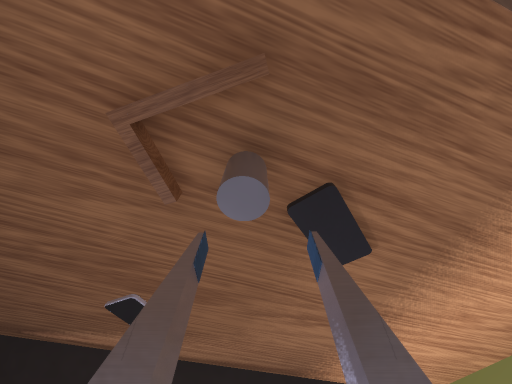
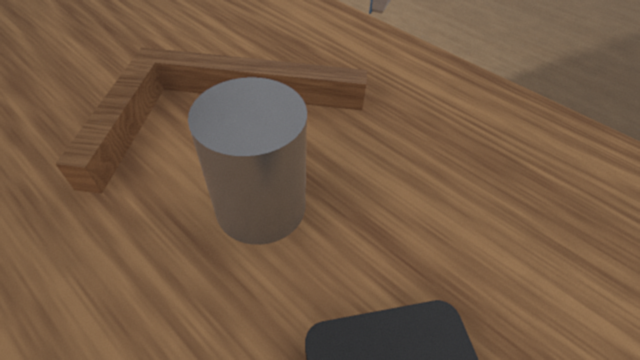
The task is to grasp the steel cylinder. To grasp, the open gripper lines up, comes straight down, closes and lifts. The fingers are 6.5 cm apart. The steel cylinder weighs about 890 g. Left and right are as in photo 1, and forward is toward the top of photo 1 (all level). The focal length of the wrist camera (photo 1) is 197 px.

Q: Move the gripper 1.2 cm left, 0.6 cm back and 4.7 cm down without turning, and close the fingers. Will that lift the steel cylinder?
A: No.

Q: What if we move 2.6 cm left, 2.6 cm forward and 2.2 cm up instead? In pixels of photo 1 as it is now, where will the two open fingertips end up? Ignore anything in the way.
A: (136, 232) and (270, 231)

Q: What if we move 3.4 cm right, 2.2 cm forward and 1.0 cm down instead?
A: (260, 202) and (363, 201)

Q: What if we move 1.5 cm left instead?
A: (183, 239) and (284, 239)

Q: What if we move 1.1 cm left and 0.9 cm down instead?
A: (193, 230) and (288, 229)

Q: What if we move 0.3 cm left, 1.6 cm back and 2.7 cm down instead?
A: (213, 231) and (294, 230)

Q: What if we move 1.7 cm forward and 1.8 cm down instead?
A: (209, 202) and (305, 201)

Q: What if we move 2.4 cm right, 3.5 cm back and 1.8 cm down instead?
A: (246, 256) and (326, 255)
